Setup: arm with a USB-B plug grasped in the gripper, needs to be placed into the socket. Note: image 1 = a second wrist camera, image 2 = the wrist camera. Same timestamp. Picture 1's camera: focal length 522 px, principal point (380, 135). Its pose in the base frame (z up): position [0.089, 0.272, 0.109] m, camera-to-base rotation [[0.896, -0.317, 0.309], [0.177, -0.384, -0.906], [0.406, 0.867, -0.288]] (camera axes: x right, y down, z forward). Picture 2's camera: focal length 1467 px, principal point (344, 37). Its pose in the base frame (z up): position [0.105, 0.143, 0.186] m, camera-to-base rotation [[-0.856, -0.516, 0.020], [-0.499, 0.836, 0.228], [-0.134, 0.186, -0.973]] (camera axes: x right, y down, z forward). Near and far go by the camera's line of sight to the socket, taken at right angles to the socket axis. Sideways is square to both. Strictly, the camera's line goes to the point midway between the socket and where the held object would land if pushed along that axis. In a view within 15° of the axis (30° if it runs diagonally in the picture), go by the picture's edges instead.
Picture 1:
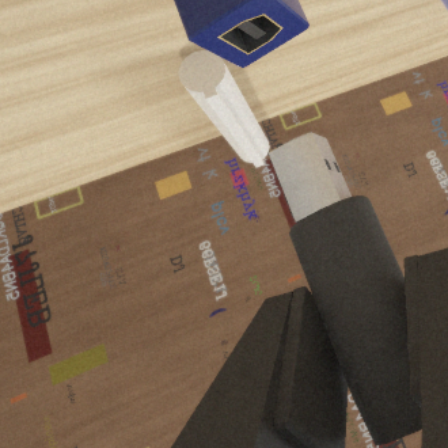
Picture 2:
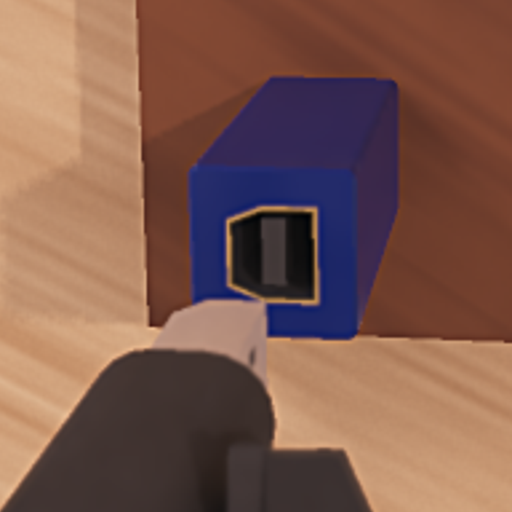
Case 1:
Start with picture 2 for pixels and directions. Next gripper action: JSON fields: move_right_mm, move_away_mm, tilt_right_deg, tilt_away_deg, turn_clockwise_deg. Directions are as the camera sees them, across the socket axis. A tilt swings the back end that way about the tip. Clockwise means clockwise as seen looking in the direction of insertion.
{"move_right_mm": 0.0, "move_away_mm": 0.0, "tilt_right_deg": 0, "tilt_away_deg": 0, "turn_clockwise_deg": 0}
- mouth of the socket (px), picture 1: (253, 33)
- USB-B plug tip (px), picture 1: (299, 144)
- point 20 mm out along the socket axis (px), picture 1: (295, 134)
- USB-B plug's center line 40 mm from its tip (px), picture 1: (405, 399)
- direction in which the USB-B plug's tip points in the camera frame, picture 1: [-0.41, -0.87, 0.29]
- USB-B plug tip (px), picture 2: (221, 347)
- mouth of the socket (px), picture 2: (272, 254)
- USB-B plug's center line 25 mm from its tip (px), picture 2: (132, 508)
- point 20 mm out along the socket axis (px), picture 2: (226, 338)
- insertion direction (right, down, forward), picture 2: [0.13, -0.19, 0.97]
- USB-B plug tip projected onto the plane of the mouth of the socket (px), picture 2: (272, 254)
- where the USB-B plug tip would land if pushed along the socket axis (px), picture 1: (253, 33)
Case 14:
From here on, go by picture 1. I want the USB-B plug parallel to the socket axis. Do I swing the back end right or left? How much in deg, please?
0°
